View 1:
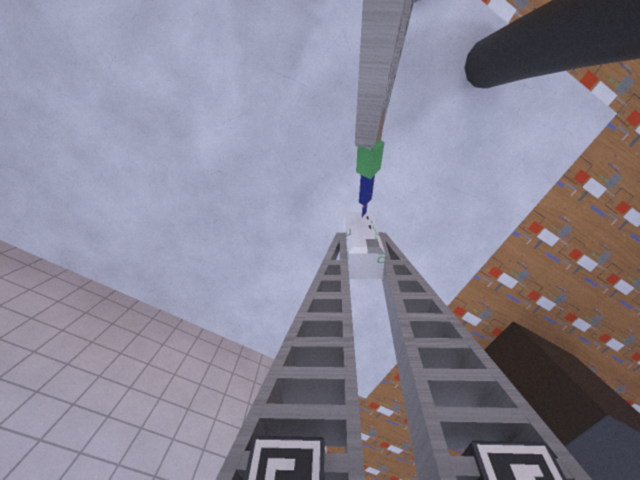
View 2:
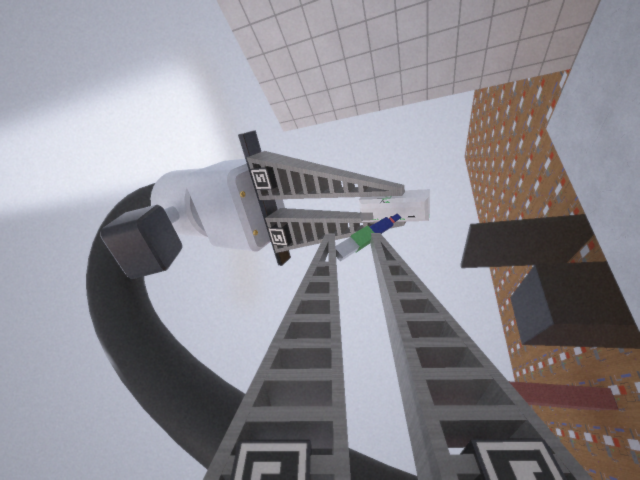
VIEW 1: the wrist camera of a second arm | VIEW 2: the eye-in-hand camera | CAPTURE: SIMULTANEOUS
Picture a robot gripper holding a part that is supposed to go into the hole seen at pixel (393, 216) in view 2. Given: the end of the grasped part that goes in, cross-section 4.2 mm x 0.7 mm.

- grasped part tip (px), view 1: x=363, y=215
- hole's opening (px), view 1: x=369, y=226
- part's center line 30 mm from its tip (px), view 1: x=368, y=169
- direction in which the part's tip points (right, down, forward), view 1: [0.05, 0.57, 0.82]
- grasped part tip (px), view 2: x=399, y=215
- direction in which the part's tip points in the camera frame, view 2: [0.73, -0.41, 0.55]
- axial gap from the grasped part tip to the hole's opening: 4 mm
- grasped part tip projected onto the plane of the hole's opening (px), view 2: x=400, y=212
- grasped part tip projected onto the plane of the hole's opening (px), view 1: x=363, y=223
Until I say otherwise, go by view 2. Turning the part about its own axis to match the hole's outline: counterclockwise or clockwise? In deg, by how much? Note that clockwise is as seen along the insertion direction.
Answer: Can't tell exactly from this view: somewhere between 26.0° counterclockwise and 62.0° counterclockwise. I'd look again from closer, or from another side.
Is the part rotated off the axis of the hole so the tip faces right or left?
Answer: right
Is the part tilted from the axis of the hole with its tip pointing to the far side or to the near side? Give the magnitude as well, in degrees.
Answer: near side, 8.9°
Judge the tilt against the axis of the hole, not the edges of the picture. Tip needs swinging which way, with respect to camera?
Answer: Away from the camera.
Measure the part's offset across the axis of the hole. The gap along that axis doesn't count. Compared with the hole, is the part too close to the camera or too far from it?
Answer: Too close
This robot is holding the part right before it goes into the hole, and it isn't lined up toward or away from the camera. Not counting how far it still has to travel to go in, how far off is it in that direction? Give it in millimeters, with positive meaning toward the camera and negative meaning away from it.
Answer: +4 mm
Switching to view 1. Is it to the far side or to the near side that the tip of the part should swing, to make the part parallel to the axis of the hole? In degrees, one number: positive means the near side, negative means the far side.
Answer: 25.6
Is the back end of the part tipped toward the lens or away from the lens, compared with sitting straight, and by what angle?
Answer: Toward the lens, 25.6°
